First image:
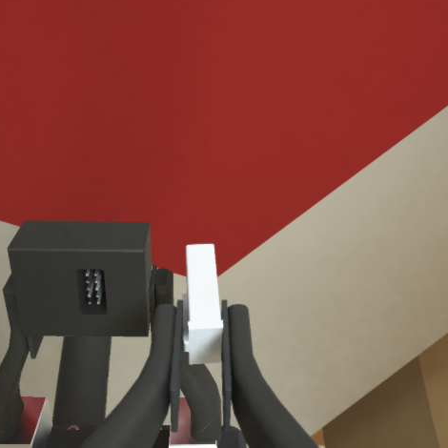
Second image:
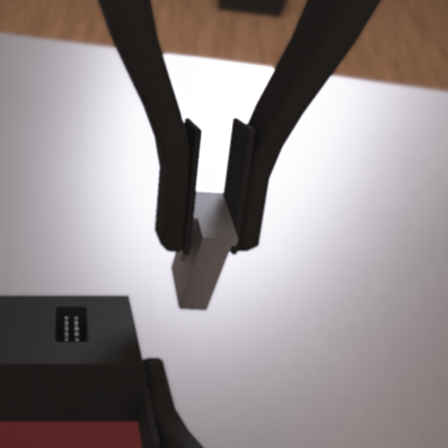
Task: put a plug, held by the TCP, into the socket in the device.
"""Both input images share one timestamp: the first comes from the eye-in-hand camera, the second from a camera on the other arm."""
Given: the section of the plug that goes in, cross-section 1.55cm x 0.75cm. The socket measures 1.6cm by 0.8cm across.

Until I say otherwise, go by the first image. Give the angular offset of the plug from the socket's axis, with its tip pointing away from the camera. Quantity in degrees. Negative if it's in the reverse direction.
-18
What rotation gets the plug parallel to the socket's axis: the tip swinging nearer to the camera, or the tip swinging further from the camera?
Further
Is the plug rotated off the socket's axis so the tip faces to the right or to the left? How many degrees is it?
Left, 7°
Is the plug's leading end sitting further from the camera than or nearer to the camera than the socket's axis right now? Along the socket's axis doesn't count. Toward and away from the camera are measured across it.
Nearer
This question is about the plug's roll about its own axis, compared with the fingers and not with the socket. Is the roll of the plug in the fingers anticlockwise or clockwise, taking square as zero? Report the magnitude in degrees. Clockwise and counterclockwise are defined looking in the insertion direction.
Clockwise, 1°
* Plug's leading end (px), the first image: [199, 261]
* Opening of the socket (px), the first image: [91, 292]
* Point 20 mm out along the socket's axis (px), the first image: [76, 339]
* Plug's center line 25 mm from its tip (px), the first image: [205, 343]
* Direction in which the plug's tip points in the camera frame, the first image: [-0.08, -0.71, 0.70]
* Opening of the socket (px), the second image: [71, 323]
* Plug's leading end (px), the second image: [188, 288]
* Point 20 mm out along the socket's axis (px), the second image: [72, 249]
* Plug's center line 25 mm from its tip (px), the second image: [212, 216]
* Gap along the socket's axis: 3 mm
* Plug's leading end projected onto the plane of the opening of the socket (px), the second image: [187, 297]
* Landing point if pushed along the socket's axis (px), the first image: [199, 256]
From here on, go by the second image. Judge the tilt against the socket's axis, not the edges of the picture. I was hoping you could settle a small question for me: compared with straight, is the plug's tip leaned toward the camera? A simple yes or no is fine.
No
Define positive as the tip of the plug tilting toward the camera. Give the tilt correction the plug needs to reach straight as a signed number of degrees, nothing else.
18
